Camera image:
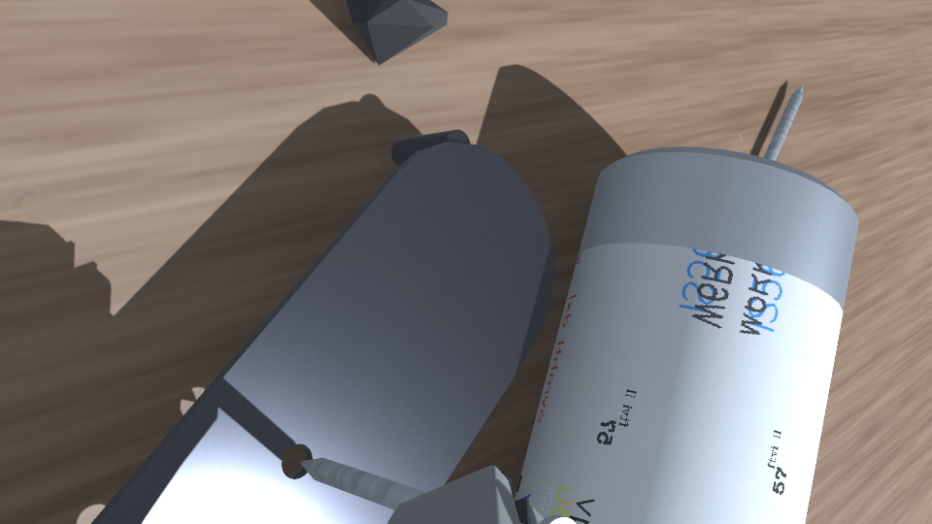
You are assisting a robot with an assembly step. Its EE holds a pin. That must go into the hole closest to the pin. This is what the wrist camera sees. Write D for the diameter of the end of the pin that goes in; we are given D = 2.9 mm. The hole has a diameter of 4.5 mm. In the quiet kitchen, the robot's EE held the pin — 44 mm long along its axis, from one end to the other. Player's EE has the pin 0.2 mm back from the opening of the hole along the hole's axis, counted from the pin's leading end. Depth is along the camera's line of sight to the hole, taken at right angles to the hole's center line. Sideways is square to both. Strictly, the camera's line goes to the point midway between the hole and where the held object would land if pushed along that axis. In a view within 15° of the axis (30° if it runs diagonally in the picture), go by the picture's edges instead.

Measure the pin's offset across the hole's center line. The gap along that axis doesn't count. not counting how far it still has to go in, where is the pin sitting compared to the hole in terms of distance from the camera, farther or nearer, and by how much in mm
farther, 0.7 mm
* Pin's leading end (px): (302, 462)
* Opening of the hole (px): (297, 461)
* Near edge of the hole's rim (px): (283, 456)
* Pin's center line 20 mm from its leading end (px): (396, 496)
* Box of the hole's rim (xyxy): [281, 443, 312, 479]
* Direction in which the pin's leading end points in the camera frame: [-0.67, -0.01, 0.74]
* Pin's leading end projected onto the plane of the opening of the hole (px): (301, 462)
